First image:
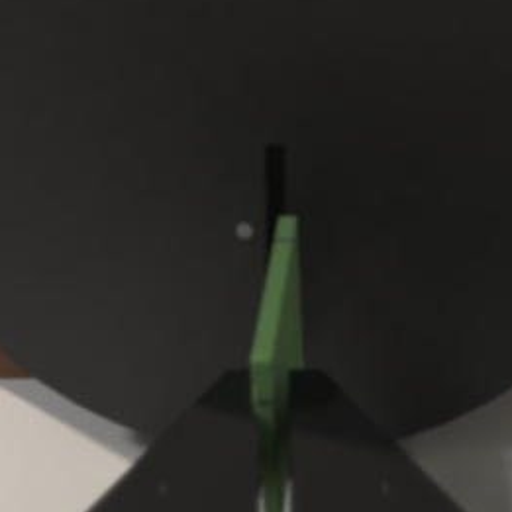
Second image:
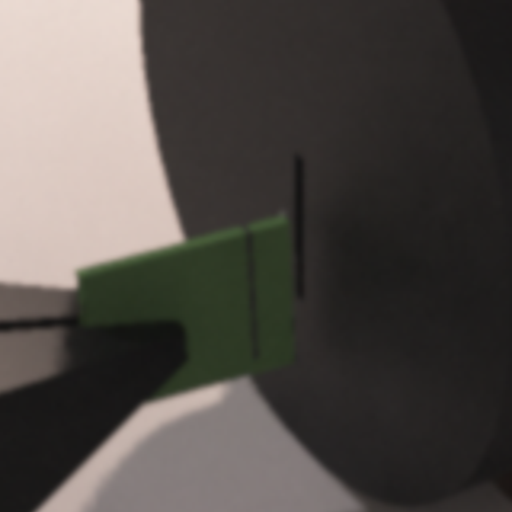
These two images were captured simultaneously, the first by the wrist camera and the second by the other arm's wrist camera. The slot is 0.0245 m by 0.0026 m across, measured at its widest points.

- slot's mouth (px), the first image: (275, 229)
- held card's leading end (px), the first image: (292, 294)
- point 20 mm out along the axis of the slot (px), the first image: (275, 311)
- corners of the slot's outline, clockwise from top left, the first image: (265, 144), (285, 144), (284, 306), (266, 306)
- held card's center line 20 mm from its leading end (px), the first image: (277, 383)
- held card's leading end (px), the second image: (290, 290)
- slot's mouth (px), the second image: (299, 229)
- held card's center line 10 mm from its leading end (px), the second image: (227, 307)
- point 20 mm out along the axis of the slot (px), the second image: (178, 269)
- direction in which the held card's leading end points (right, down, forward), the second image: [0.91, -0.28, 0.30]
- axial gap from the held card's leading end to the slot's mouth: 3.0 mm
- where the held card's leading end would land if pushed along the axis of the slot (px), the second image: (307, 284)
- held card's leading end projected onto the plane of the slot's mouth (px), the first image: (291, 282)
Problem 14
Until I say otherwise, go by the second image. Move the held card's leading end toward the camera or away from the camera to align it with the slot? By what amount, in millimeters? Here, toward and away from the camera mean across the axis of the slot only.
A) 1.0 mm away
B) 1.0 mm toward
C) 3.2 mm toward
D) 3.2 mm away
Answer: C
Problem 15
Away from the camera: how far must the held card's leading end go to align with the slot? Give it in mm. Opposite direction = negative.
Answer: -3.2
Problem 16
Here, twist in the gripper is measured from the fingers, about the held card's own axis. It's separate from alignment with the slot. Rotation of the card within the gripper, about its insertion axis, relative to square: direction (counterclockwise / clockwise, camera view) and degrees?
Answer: counterclockwise, 3°
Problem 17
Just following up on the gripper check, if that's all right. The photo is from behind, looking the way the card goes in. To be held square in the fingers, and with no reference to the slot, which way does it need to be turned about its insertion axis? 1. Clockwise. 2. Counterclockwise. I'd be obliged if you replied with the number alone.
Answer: 1
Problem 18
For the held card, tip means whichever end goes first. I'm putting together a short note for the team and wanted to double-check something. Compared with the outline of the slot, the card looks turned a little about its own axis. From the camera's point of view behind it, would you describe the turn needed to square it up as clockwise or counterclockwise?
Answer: Clockwise
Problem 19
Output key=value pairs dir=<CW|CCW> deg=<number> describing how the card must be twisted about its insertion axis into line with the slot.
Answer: dir=CW deg=3
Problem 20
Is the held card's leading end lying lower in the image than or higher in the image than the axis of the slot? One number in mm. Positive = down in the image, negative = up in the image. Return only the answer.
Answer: 8.0
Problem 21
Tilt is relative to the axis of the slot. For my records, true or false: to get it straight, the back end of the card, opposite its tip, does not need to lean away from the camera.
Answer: True
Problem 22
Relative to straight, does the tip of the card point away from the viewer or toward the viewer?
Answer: toward
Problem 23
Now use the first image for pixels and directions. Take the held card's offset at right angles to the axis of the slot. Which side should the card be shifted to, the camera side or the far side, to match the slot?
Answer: The camera side, 8.3 mm.
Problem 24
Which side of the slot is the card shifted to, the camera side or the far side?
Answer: The far side, 8.3 mm.
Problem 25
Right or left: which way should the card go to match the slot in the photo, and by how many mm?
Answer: Left, 2.1 mm
